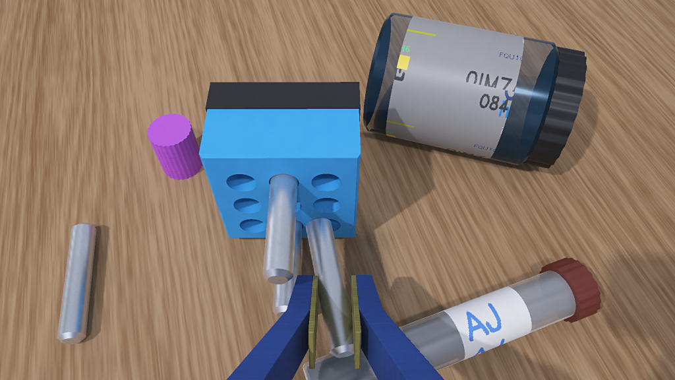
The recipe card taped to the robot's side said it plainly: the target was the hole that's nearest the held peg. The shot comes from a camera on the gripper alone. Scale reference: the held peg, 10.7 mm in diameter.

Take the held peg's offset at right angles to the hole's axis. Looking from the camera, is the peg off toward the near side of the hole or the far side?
Far side

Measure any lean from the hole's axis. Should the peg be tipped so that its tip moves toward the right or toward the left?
Its tip should move toward the right.

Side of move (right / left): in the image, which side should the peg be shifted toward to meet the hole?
Right
